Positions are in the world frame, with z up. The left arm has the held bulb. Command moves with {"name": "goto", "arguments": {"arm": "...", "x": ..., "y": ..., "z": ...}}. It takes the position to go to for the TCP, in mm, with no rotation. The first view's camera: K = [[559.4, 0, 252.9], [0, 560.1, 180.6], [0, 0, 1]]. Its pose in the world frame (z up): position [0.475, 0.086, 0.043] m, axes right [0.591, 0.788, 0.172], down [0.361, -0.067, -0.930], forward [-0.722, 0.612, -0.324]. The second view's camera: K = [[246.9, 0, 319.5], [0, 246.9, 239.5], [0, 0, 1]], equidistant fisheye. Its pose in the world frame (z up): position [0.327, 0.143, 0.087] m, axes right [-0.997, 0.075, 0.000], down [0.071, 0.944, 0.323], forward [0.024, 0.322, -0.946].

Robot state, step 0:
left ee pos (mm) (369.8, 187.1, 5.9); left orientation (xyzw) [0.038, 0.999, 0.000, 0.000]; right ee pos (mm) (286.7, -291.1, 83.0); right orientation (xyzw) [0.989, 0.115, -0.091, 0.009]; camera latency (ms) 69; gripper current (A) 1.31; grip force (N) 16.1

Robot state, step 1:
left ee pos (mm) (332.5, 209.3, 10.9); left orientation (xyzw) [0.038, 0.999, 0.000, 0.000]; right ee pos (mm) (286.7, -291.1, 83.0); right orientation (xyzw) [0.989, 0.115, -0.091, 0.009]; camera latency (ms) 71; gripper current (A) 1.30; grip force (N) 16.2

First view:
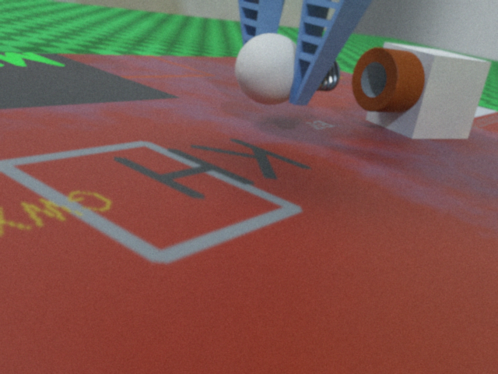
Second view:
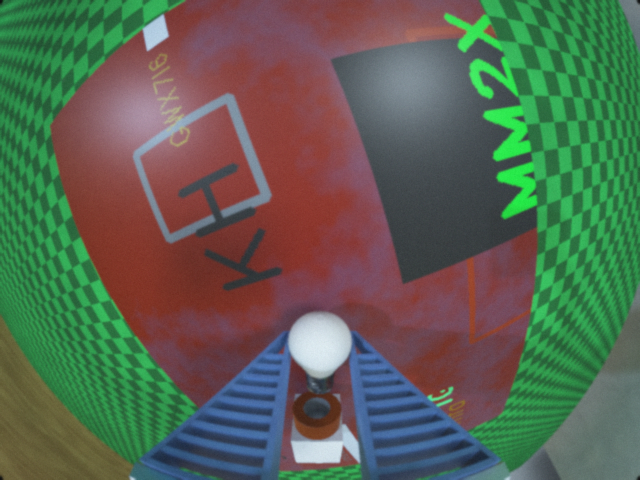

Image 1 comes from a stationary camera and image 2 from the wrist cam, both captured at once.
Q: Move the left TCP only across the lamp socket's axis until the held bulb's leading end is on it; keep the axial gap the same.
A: {"name": "goto", "arguments": {"arm": "left", "x": 334.1, "y": 209.2, "z": 10.8}}
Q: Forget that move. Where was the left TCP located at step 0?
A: (369.8, 187.1, 5.9)
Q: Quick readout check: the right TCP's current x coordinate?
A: 286.7
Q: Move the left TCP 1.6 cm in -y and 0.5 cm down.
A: {"name": "goto", "arguments": {"arm": "left", "x": 332.5, "y": 193.3, "z": 5.9}}
